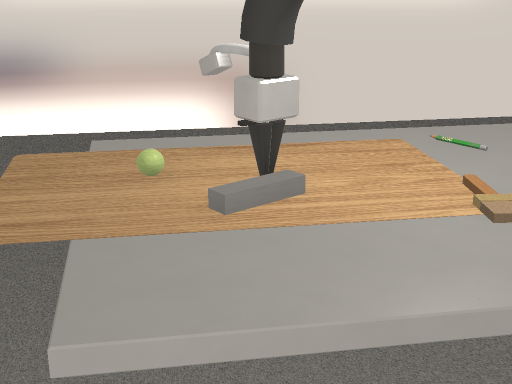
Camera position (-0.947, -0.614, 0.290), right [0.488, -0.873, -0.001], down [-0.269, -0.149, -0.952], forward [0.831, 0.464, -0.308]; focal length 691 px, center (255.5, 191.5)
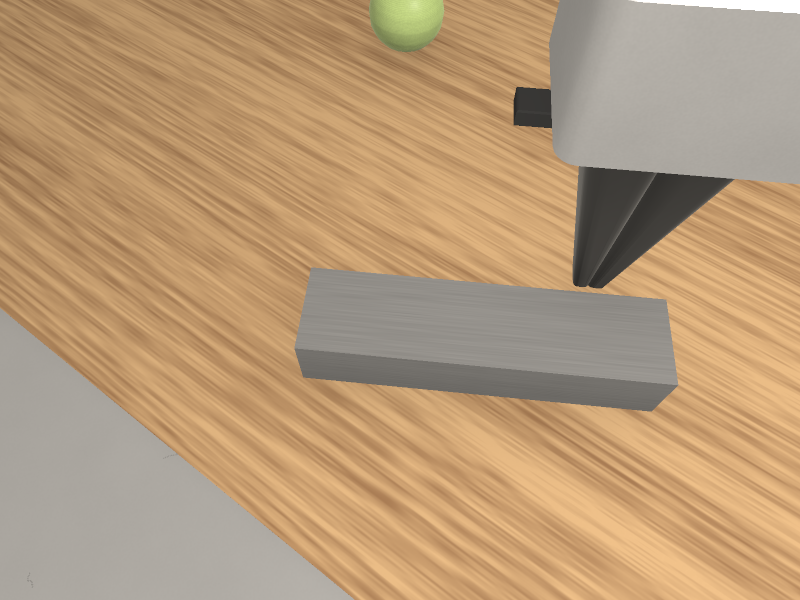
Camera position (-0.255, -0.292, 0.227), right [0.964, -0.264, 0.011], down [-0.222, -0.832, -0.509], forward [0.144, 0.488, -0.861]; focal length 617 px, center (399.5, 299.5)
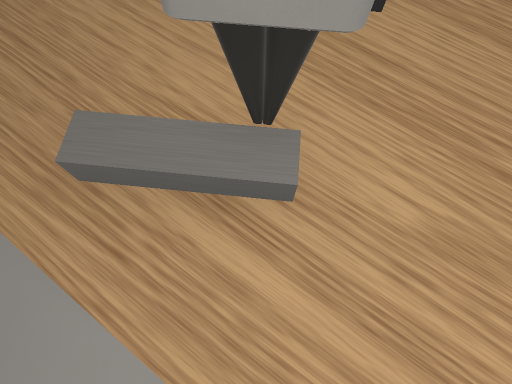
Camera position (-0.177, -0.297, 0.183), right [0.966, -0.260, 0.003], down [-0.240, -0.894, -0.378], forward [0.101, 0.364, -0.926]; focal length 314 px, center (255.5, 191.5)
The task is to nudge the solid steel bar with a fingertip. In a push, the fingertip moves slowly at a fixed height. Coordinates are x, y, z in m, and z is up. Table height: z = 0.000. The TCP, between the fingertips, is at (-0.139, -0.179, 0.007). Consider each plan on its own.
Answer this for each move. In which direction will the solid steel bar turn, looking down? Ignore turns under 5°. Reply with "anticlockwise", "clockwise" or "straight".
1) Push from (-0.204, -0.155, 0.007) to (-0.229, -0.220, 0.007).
anticlockwise
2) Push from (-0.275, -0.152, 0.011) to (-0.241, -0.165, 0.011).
straight
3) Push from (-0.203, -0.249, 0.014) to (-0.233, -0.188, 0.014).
clockwise
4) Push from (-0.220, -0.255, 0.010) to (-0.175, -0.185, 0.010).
anticlockwise
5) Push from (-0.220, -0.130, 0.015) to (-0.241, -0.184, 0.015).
anticlockwise
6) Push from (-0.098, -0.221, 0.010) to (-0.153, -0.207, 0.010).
straight
